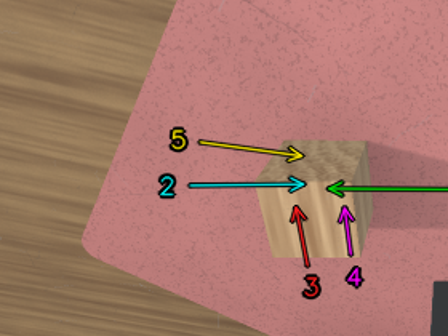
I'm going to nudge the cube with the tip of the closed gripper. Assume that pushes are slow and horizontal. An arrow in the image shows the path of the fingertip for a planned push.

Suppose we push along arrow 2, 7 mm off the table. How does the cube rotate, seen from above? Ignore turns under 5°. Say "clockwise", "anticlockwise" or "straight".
straight

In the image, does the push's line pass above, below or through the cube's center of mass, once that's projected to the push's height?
Through it

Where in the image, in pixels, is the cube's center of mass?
(321, 197)

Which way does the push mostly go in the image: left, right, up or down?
right

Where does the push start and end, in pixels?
From (189, 185) to (303, 184)
